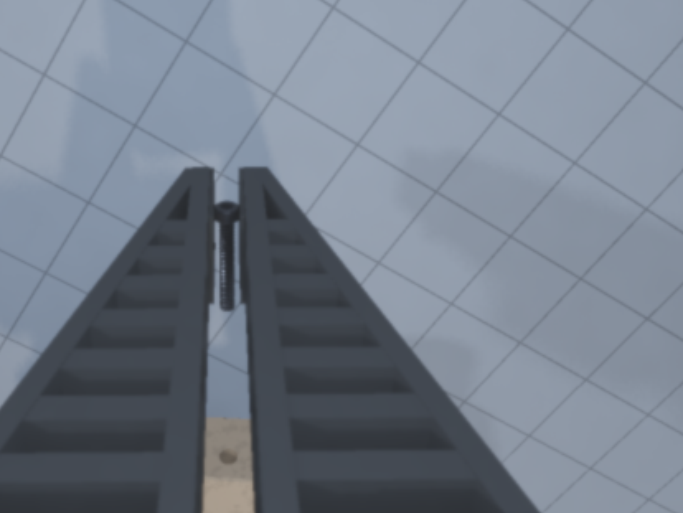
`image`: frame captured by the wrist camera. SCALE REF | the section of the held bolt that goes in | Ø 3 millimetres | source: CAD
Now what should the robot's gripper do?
Move the held bolt 1 mm further from the camera. Then guide it straight in.
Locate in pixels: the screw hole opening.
(228, 456)
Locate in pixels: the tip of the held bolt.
(227, 307)
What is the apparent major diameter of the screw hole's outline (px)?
19
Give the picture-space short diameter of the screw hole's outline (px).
16
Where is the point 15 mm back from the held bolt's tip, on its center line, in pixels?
(226, 241)
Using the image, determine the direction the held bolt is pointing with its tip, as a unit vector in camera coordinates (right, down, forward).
[0.00, 0.91, 0.41]
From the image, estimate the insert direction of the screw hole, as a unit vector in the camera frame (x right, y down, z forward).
[0.00, 0.91, 0.41]
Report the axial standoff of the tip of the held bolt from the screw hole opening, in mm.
42
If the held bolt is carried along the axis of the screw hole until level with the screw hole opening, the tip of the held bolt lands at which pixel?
(228, 461)
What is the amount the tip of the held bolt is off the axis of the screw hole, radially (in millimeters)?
1
